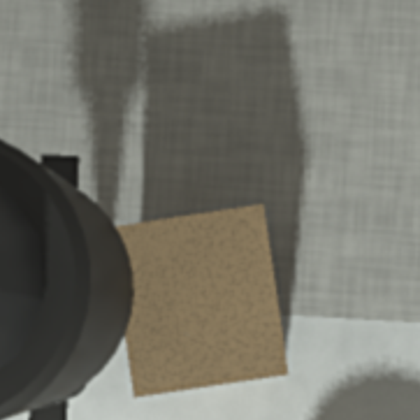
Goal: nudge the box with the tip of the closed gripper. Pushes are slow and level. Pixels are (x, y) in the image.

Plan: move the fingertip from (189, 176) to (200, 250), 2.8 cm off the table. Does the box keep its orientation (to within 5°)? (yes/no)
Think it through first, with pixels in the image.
In the image, it goes mostly down.
The center of mass is at (206, 303).
The push's line passes through the center of mass.
Pushing down, through the center of mass, slides it with almost no turn.
Answer: yes
